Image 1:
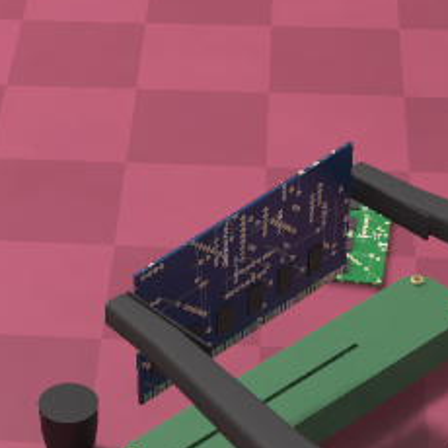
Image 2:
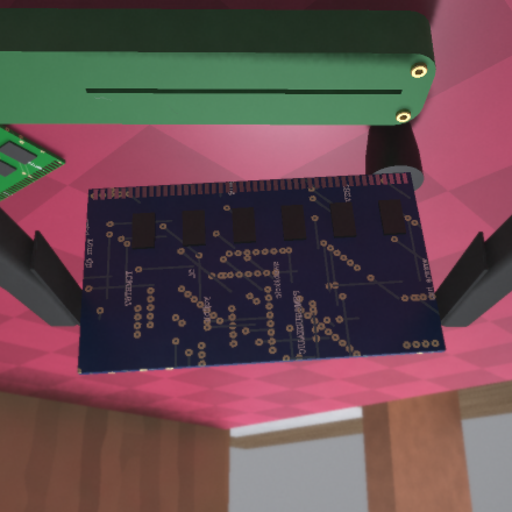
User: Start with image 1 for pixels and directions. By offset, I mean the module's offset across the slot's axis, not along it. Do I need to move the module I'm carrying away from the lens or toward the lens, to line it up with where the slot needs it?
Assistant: I need to move it toward the lens.
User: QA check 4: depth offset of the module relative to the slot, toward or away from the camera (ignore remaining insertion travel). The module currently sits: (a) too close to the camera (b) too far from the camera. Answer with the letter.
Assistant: b
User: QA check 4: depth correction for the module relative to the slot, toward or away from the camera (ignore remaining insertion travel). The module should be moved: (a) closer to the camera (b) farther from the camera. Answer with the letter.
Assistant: a
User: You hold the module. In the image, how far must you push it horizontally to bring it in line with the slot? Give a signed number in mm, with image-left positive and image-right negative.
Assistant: -6.1 mm
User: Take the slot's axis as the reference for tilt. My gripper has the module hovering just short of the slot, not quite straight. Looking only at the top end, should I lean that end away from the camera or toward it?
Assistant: Away from the camera.
